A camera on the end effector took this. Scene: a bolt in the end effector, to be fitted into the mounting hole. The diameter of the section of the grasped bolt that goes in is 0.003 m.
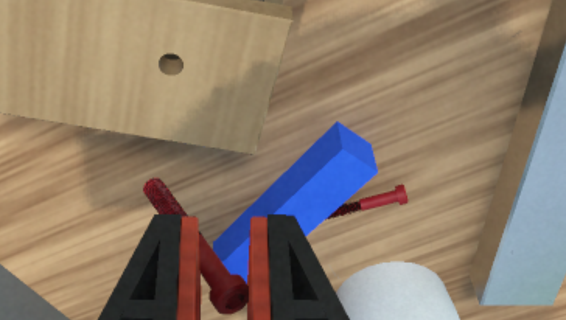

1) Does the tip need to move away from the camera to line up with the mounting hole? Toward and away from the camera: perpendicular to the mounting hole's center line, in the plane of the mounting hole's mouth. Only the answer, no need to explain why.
Yes
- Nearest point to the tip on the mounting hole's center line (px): [155, 202]
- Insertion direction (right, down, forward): [0.00, -0.66, 0.75]
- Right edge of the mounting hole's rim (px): [183, 66]
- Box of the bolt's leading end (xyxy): [142, 176, 162, 195]
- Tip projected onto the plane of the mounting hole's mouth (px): [168, 50]
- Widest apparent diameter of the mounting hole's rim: 25 px
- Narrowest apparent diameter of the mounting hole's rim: 22 px
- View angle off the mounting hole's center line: 30°
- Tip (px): [152, 186]
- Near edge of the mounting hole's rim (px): [172, 53]

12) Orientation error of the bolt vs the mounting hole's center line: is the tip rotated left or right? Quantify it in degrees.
28° left

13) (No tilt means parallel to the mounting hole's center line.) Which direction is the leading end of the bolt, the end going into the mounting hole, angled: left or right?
left

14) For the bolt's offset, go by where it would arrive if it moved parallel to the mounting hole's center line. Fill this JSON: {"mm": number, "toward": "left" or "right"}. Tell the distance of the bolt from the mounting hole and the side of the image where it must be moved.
{"mm": 1, "toward": "right"}
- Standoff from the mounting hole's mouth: 37 mm
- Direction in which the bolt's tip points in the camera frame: [-0.47, -0.59, 0.65]
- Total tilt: 28°
